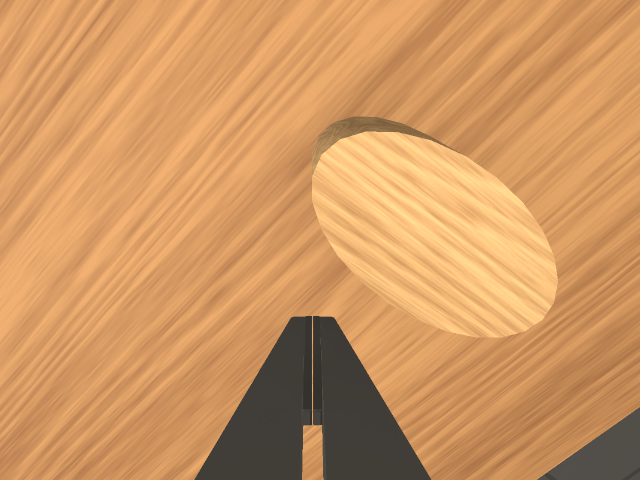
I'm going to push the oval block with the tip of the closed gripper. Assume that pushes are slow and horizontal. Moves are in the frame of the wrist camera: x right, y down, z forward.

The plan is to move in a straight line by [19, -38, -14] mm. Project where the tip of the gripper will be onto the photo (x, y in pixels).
[386, 177]

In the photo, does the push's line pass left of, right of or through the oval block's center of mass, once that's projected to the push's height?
Left of it

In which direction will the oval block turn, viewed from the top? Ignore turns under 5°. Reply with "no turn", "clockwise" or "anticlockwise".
clockwise
